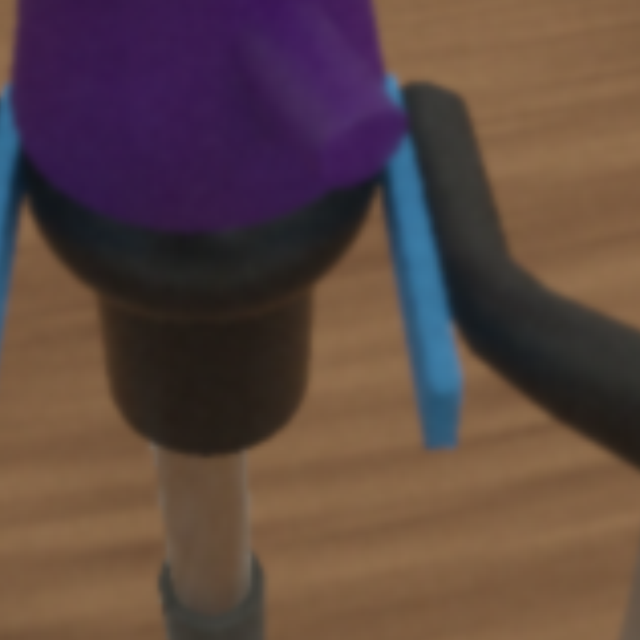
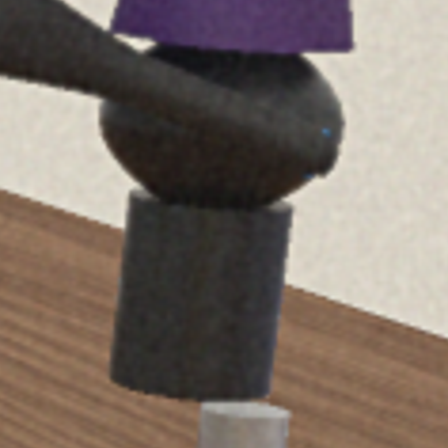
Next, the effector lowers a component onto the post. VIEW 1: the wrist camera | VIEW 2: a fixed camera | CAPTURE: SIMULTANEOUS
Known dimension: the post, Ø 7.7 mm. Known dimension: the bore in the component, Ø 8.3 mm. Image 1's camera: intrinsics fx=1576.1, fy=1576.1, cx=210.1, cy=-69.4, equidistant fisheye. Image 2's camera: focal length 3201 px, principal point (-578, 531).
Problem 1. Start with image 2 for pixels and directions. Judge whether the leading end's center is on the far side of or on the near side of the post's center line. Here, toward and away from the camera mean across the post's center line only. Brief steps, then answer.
Image 2: leading end at (188, 386), post at (245, 409)
Image 1: leading end at (208, 370), post at (188, 317)
Let g be the gap along the axis, d the offset away from image 2's camera, and s the offset to the right in image 2
s ≈ -5.0 mm
In image 2 it looks 1.5 mm out along the axis: 0.98 g + 0.17 d = 1.5
In image 1 it looks 1.0 mm across the axis (right is positive): -0.93 d + 0.38 s = 1.0
Solving: g = 2.1 mm, d = -3.1 mm
=> Near side
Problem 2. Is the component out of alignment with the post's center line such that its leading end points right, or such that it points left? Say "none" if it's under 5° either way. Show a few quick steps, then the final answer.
Leading end at (188, 386)
30 mm back along its center line: (229, 41)
If it were straight, that would be at (224, 40)
The difference has a component of 5.8 px right
At about 12.07 px/mm, that's 5.8 / 12.07 = 0.5 mm
Its top leans asin(0.5 / 30) = 1° that way, so its leading end points left
=> none
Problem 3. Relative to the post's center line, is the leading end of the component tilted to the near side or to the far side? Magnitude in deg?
Far side, 1°
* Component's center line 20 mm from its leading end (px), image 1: (201, 194)
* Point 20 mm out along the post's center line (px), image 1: (174, 144)
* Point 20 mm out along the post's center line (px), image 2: (269, 183)
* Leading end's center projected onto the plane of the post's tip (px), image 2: (185, 410)
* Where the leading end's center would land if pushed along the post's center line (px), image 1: (209, 386)
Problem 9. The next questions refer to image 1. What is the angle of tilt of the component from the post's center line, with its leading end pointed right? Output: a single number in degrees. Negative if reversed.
-1
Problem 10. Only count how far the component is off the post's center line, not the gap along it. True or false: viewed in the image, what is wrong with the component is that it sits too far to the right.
True
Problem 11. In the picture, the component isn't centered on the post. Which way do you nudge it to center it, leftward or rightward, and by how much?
Leftward, 1.1 mm
